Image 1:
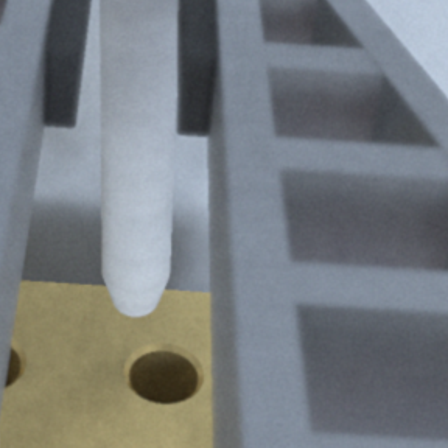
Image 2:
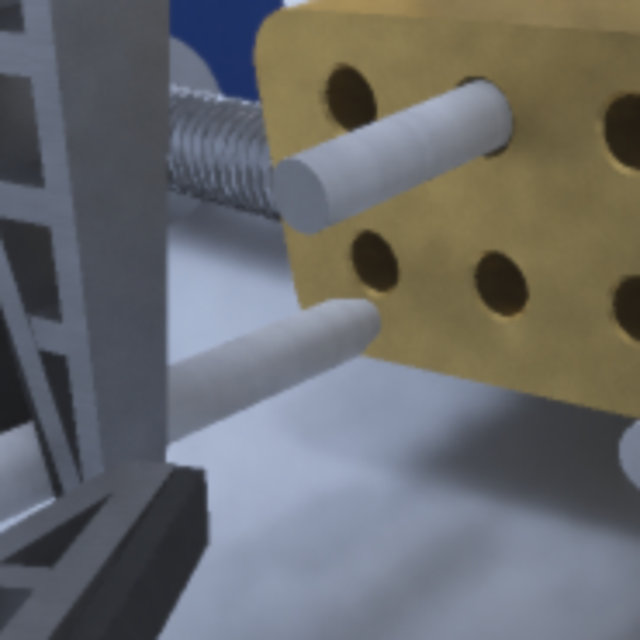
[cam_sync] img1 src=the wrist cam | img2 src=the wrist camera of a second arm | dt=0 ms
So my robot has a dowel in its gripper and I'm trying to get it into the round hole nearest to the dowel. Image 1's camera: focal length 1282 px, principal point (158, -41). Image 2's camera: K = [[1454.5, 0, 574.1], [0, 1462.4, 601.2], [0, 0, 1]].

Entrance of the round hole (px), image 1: (163, 373)
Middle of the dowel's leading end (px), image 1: (135, 298)
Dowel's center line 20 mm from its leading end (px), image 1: (137, 162)
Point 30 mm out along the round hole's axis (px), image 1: (185, 150)
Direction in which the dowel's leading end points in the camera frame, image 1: [-0.02, 0.83, 0.55]
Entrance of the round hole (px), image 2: (371, 263)
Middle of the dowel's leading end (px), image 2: (364, 319)
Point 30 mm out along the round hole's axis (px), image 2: (194, 353)
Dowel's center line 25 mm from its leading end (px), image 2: (220, 382)
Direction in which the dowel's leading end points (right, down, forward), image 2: [0.52, -0.41, 0.75]
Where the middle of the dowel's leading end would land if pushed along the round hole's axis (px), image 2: (398, 301)
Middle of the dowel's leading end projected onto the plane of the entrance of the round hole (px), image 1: (132, 342)

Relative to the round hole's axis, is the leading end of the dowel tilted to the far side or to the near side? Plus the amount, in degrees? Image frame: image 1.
Far side, 5°

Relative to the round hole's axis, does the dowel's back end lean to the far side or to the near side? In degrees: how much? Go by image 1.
Near side, 5°

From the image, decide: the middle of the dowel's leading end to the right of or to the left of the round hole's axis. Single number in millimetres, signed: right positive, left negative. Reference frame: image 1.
-4

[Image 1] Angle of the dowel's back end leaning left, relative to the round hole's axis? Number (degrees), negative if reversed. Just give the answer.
2

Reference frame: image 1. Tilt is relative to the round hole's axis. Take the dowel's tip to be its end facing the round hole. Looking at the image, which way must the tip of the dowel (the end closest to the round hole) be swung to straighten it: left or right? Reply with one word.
left

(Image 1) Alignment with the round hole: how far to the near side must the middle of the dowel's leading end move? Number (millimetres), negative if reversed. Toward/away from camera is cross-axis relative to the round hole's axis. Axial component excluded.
4

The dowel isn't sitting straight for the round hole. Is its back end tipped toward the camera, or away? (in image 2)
Toward

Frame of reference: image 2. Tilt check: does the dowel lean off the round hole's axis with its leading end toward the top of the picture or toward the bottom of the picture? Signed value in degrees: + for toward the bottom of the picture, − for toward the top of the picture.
3

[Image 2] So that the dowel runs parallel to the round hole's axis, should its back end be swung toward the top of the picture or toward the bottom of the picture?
Down
